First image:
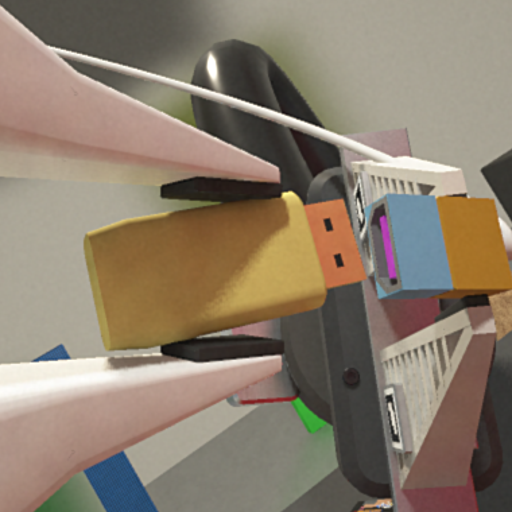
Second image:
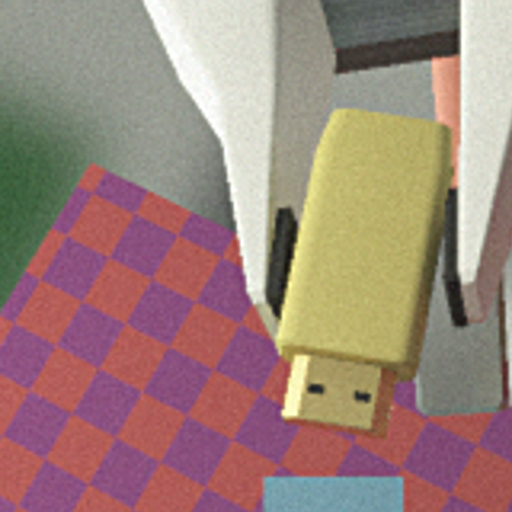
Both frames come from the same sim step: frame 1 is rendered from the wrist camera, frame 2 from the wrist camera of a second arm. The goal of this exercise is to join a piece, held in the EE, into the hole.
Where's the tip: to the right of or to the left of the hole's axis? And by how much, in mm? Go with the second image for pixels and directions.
0.0 mm
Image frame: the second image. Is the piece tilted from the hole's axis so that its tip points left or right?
Left
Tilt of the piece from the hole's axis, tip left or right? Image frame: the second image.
Left
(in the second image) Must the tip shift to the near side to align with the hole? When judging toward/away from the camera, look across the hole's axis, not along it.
Yes
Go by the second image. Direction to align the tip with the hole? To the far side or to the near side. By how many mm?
Near side, 2.5 mm
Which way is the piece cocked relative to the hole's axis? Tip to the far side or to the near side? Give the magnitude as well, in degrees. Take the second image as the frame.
Far side, 3°
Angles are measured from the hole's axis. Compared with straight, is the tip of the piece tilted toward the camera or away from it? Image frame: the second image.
The tip is tilted 3° away from the camera.
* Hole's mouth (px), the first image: (382, 246)
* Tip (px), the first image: (349, 241)
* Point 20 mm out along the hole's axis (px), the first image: (279, 244)
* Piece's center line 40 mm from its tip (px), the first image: (118, 287)
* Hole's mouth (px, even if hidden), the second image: (333, 483)
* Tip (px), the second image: (333, 428)
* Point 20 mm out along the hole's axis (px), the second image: (333, 337)
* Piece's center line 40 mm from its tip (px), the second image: (387, 154)
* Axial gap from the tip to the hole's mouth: 8.2 mm
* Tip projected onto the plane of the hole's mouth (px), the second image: (333, 487)
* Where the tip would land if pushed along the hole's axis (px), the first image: (390, 242)
